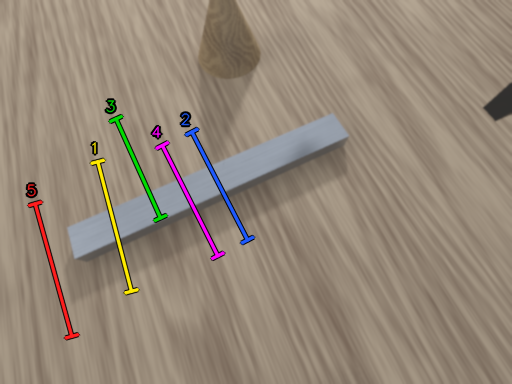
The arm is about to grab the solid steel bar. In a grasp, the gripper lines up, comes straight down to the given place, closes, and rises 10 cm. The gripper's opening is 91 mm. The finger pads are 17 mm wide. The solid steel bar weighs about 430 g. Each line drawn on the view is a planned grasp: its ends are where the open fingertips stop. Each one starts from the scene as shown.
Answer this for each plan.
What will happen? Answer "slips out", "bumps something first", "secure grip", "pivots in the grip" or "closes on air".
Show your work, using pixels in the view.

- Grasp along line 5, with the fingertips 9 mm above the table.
Open fingertips: [35, 203] and [71, 336]
Way in: clear.
Between the pads: nothing. They close 7 mm to the side of it.
Answer: closes on air

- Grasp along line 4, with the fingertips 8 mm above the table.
Open fingertips: [162, 145] and [217, 255]
Way in: clear.
The fingers overlap it by 5 mm from their tips.
Width at the pads: 22 mm
Once gripped, the pads press on it head-on.
Weight: about 430 g
Center of mass: [217, 183], 22 mm horizontally from the middle of where it's gripped
The pads can hold that.
Answer: secure grip

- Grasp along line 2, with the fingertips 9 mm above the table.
Open fingertips: [191, 131] and [247, 240]
Way in: clear.
The fingers overlap it by 4 mm from their tips.
Width at the pads: 21 mm
Once gripped, the pads press on it head-on.
Weight: about 430 g
Center of mass: [217, 183], 0 mm horizontally from the middle of where it's gripped
The pads can hold that.
Answer: secure grip
